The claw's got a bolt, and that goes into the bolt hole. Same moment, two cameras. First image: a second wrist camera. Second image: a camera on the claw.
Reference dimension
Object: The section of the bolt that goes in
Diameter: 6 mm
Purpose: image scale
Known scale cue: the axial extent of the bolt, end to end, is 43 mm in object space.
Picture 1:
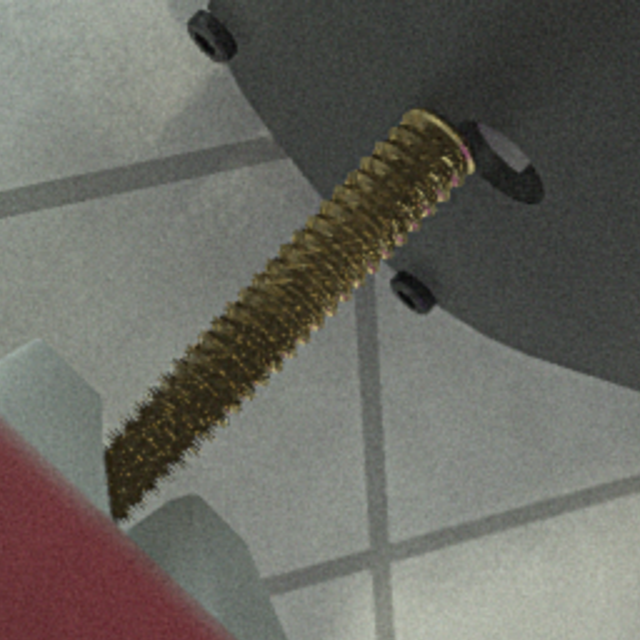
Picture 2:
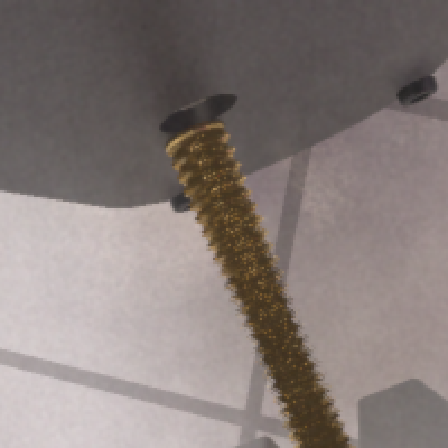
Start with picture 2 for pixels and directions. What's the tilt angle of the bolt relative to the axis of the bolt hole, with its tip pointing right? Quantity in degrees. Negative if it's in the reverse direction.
-0.5

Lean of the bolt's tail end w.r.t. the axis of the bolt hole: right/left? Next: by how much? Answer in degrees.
right, 0.5°

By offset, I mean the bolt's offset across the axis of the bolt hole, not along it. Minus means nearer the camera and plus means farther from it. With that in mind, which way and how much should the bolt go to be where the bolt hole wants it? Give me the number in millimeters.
-4.4 mm

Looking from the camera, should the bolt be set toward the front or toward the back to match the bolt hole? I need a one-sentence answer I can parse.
It should be set toward the front.
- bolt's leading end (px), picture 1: [444, 137]
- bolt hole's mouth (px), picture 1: [499, 163]
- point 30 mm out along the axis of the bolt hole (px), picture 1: [168, 509]
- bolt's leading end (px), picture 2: [193, 133]
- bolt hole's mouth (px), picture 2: [198, 113]
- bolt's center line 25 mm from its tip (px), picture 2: [301, 393]
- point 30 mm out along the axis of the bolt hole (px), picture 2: [330, 441]
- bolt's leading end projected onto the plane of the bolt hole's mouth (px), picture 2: [192, 131]
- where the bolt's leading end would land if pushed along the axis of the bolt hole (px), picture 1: [446, 135]

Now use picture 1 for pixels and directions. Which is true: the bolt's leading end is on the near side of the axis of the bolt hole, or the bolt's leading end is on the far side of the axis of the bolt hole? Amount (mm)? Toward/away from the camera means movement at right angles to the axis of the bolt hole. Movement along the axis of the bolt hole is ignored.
far side, 2.7 mm

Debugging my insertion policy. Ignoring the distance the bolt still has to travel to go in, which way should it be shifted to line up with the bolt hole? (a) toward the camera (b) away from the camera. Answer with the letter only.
a
